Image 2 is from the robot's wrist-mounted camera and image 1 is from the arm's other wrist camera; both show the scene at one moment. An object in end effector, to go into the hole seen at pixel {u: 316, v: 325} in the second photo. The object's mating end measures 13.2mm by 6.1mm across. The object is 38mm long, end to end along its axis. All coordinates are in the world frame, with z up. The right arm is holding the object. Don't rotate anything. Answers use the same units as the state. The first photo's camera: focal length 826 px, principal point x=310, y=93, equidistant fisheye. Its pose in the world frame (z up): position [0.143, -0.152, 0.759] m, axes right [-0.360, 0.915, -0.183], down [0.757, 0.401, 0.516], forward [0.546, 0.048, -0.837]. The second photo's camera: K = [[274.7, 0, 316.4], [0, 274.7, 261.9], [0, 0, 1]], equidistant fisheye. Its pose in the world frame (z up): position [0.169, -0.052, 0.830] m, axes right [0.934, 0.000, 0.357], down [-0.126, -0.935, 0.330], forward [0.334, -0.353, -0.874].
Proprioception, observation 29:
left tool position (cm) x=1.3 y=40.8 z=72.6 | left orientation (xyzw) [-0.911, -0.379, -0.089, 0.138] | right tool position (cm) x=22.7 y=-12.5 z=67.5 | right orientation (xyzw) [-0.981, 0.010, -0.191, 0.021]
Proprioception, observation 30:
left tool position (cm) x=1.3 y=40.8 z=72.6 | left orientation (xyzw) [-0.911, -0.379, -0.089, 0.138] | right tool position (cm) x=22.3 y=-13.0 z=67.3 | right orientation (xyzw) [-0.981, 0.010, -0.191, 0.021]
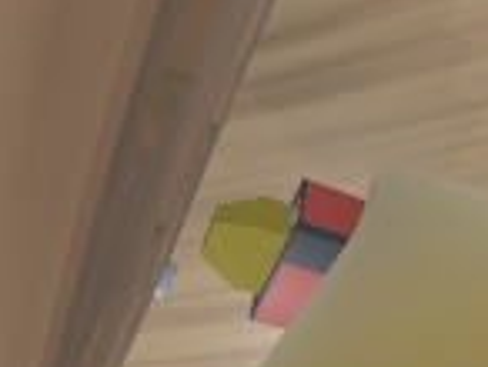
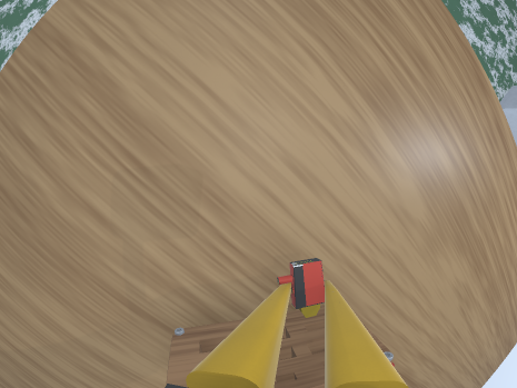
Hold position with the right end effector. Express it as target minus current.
x=0.0 y=0.0 z=0.0

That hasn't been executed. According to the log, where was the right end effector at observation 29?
x=22.7 y=-12.5 z=67.5

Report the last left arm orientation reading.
[-0.911, -0.379, -0.089, 0.138]
